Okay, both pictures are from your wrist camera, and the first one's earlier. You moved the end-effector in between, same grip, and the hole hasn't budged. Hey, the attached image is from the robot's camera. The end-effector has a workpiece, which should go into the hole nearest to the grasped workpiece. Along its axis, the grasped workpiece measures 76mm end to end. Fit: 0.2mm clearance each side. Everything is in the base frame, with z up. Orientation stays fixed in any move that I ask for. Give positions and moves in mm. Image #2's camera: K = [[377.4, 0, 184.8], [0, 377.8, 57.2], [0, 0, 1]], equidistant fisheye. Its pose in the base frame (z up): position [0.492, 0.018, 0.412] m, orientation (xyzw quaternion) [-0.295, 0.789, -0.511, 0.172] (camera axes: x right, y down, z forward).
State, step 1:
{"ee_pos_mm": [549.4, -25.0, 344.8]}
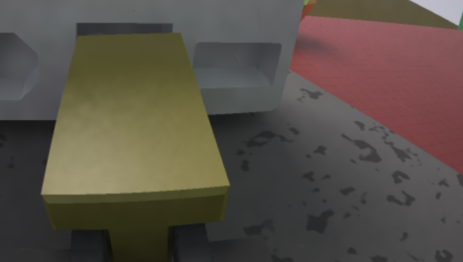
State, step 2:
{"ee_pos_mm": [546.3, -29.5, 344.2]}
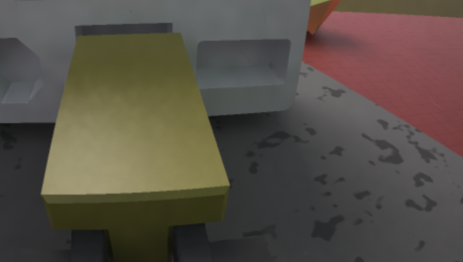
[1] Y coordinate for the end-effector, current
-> -29.5 mm
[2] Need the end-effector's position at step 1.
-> [549.4, -25.0, 344.8]
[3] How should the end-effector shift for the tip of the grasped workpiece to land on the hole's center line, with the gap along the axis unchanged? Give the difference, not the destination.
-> [1.4, 1.6, 0.1]
